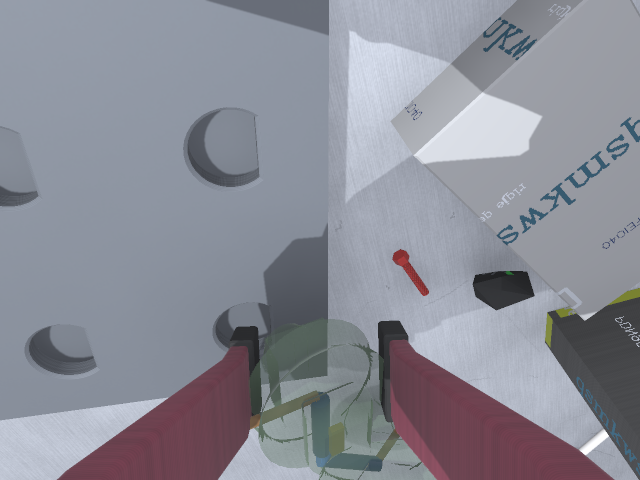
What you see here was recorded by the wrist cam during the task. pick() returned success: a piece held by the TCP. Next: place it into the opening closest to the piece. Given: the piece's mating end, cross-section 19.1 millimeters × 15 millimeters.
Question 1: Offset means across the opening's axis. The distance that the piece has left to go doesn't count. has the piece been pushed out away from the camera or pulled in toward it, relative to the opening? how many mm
pushed out away from the camera, 4 mm
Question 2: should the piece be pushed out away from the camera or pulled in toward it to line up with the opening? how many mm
pulled in toward the camera, 4 mm
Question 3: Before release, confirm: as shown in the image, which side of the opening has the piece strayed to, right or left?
Right
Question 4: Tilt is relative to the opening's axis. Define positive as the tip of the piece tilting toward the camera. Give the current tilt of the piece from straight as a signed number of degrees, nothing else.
1.6
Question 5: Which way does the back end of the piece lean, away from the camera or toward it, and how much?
Away from the camera, 1.6 degrees.
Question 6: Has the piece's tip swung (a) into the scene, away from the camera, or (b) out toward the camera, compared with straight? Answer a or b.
b
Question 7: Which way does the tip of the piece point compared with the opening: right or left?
Left
